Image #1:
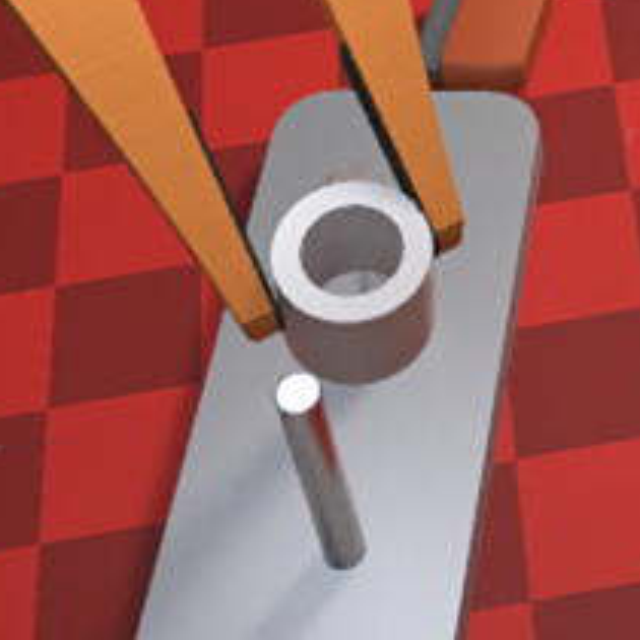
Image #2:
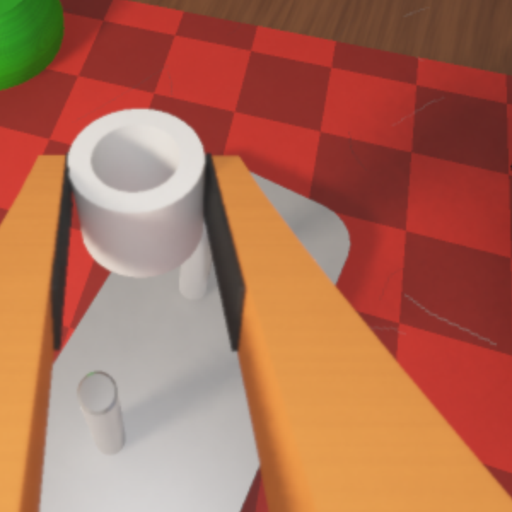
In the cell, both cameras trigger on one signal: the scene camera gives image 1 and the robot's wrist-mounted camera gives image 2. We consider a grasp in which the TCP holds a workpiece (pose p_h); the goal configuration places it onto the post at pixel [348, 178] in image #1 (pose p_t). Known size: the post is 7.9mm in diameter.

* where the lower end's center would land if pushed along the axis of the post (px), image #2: [142, 232]
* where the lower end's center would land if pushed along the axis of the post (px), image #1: [363, 331]
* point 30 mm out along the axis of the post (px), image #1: [320, 68]
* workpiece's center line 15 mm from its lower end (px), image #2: [137, 179]

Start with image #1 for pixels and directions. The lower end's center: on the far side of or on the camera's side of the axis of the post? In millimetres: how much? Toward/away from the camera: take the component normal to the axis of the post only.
33.9 mm to the camera's side
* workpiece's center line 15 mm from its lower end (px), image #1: [354, 271]

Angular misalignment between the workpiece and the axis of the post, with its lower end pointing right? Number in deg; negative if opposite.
-4

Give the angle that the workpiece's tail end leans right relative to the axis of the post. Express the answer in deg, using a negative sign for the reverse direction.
4
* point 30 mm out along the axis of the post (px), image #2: [84, 346]
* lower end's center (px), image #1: [359, 316]
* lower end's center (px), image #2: [142, 224]

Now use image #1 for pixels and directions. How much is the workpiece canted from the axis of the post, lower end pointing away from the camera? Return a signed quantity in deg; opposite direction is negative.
9

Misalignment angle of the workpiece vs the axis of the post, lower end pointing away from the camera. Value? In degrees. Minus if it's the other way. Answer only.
9
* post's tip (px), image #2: [97, 392]

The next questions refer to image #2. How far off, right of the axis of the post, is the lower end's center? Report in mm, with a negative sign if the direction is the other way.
12.6
